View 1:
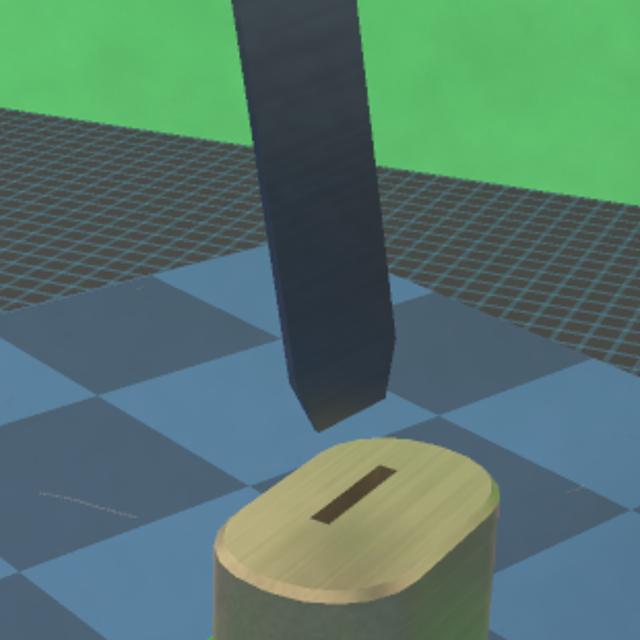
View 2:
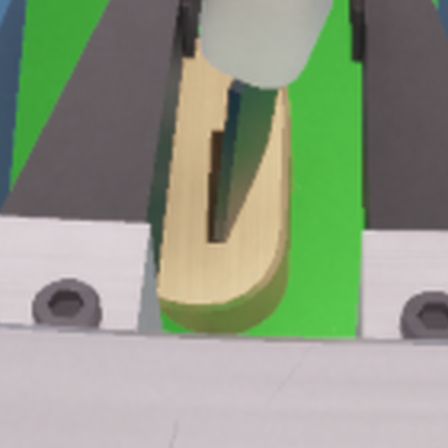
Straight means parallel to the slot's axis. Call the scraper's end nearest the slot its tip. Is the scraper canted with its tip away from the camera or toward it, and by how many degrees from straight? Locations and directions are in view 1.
Tip away from the camera, 6°
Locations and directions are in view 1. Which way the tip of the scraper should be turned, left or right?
It should be turned to the left.
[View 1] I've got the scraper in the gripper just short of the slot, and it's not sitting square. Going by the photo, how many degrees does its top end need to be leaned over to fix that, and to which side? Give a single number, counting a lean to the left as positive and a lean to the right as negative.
-9°
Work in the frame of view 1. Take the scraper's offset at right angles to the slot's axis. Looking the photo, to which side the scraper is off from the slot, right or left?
Left
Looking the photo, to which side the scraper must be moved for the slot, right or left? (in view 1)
Right
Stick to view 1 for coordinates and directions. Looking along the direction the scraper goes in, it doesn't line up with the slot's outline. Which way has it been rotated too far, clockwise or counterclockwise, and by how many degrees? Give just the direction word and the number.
clockwise 21
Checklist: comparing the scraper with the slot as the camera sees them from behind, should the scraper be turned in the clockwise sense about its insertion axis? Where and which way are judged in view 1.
No
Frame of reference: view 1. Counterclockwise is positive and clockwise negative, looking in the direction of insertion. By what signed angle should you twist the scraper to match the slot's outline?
+21°
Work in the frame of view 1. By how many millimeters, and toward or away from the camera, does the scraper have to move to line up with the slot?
6 mm toward the camera.
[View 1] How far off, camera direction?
6 mm too far from the camera.
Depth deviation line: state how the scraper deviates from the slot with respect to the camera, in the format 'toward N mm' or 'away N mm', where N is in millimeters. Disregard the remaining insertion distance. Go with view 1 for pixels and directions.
away 6 mm
